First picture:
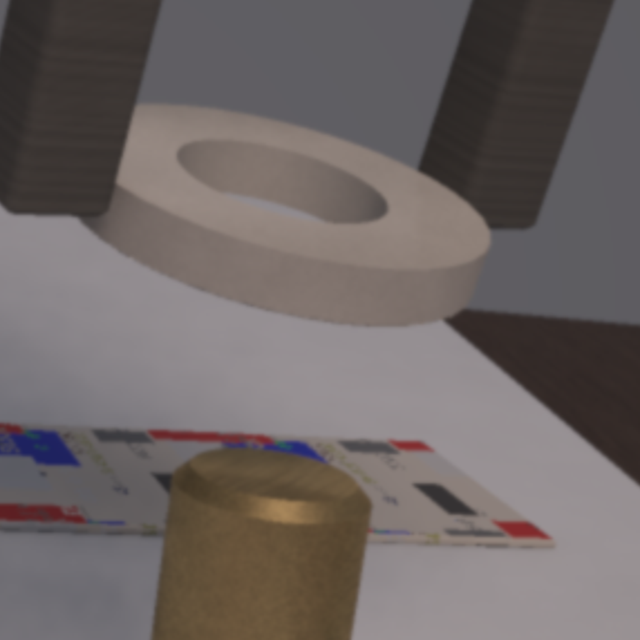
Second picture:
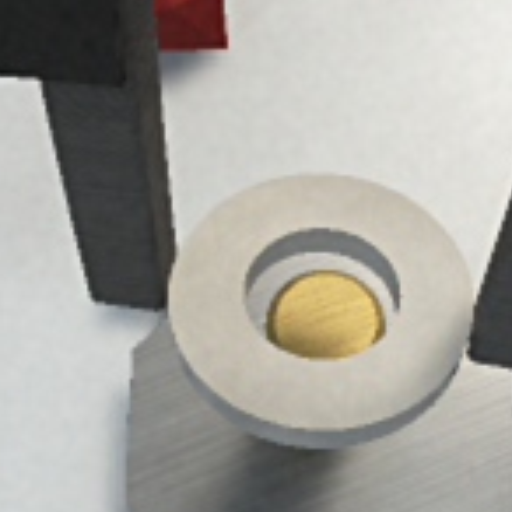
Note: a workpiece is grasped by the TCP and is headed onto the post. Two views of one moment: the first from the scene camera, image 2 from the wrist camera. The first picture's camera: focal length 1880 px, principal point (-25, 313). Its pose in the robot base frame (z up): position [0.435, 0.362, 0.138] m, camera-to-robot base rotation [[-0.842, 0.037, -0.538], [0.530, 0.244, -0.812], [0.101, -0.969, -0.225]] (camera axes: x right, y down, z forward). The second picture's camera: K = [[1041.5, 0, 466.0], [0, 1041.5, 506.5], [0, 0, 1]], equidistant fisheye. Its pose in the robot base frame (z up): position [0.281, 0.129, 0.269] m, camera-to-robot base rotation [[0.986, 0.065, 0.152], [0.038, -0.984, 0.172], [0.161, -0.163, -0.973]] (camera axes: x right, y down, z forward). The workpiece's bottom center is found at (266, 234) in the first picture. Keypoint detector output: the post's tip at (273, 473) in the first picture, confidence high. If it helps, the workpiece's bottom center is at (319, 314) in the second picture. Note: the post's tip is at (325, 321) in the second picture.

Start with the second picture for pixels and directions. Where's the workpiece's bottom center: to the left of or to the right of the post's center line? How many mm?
Left, 1.2 mm
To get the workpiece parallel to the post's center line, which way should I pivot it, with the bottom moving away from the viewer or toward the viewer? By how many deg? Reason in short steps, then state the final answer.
Bottom at (319, 314)
10 mm back along its center line: (322, 282)
If it were straight, that would be at (321, 293)
The difference has a component of 11.9 px away from the viewer
At about 5.67 px/mm, that's 11.9 / 5.67 = 2.1 mm
Its tail end leans asin(2.1 / 10) = 12° that way, so its bottom points toward the viewer
Answer: Away, 12°
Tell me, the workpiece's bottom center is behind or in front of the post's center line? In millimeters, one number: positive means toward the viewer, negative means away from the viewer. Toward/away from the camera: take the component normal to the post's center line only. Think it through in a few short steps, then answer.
The second picture: bottom at (319, 314), post at (325, 321)
The first picture: bottom at (266, 234), post at (273, 473)
Let g be the gap along the axis, d the offset away from the second picture's camera, and s the offset to the right in the second picture
s ≈ -1.2 mm
In the second picture it looks 1.2 mm out along the axis: 0.34 g + 0.94 d + 0.01 s = 1.2
In the first picture it looks 28.8 mm out along the axis: 0.96 g - 0.21 d - 0.2 s = 28.8
Solving: g = 27.8 mm, d = -8.8 mm
Answer: 8.8
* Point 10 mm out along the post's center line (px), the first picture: (285, 394)
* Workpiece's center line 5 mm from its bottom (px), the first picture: (277, 196)
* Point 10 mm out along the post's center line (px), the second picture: (327, 304)
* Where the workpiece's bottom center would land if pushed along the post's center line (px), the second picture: (316, 362)
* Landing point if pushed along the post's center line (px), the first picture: (236, 451)
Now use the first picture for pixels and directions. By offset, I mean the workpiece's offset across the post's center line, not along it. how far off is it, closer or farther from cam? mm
farther, 7.3 mm
